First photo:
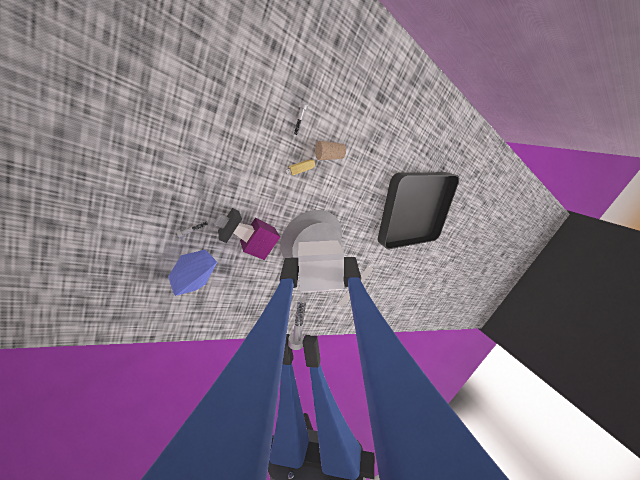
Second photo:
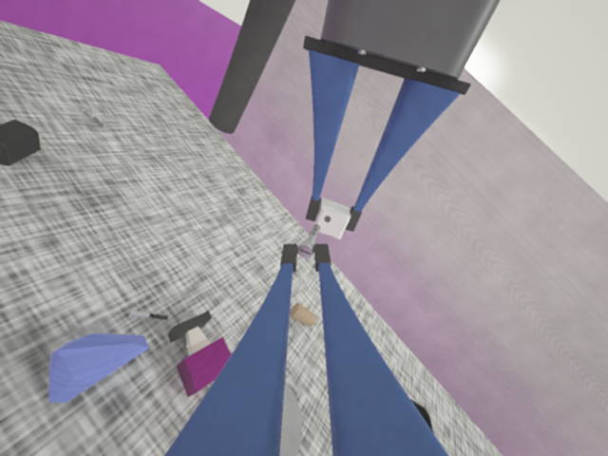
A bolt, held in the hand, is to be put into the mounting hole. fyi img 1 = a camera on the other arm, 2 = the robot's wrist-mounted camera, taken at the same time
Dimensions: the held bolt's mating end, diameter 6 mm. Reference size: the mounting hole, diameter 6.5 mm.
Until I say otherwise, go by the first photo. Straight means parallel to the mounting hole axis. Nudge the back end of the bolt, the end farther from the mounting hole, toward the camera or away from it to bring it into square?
Toward the camera
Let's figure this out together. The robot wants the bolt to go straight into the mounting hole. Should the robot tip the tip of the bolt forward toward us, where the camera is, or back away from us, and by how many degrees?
Back away from us, 2.9 degrees.
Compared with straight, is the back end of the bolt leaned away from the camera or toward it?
Away from the camera
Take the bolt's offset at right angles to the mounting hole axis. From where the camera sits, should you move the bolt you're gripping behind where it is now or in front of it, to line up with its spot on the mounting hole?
In front
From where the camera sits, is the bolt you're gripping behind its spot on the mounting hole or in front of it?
Behind
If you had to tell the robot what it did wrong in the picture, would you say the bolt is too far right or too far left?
I'd say it's too far left.
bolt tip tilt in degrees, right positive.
9.8
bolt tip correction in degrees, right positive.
-9.8
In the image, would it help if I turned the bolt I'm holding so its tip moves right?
No
